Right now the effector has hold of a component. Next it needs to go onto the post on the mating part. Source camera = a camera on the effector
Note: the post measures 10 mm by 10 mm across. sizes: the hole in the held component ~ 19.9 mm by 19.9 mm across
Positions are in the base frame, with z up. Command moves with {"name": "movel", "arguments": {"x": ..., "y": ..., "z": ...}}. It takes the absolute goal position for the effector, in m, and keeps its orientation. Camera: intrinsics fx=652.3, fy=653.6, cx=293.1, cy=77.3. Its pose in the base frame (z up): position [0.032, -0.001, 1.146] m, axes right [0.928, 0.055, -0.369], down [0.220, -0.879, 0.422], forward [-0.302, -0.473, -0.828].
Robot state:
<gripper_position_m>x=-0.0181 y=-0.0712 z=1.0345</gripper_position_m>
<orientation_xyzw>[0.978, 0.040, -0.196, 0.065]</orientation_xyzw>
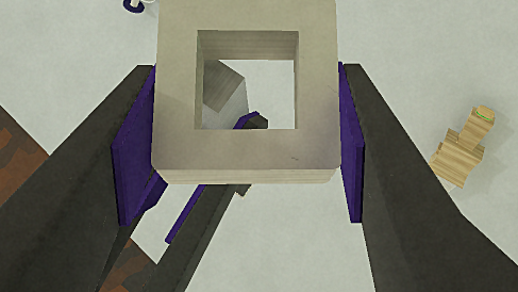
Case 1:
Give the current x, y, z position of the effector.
x=-0.0181 y=-0.0712 z=1.0345
